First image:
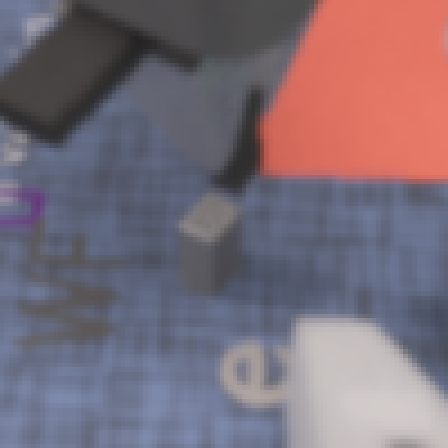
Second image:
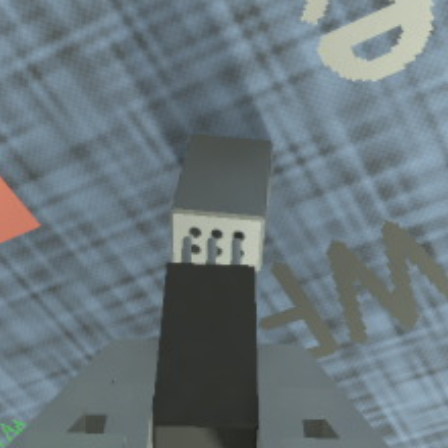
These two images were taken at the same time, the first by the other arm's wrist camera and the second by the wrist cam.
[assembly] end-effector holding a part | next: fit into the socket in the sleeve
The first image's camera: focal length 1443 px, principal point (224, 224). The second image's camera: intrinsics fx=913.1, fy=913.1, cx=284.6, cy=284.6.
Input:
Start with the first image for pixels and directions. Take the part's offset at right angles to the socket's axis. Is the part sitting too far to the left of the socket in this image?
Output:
No
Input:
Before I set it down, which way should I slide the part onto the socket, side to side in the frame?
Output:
Left
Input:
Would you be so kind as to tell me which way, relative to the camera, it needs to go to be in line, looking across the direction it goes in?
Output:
Away from the camera
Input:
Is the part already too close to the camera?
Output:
Yes
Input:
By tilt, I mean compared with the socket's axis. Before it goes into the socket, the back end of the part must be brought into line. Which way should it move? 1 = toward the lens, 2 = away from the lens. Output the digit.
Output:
2
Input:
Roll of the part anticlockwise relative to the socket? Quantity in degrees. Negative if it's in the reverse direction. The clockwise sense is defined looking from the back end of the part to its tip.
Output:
0
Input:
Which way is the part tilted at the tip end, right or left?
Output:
Right
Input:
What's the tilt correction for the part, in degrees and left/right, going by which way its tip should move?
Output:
3° left
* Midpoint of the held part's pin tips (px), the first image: (237, 195)
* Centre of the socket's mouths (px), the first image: (211, 215)
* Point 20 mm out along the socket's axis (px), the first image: (211, 138)
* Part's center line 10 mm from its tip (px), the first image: (236, 159)
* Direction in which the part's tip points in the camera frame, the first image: [0.04, 0.63, 0.77]
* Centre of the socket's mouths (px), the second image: (216, 243)
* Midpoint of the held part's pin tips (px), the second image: (211, 250)
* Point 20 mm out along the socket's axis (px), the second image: (193, 366)
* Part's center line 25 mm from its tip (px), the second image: (204, 436)
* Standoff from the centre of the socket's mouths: 9.1 mm
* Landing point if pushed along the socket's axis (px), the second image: (220, 200)
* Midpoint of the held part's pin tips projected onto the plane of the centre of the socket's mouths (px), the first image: (237, 230)
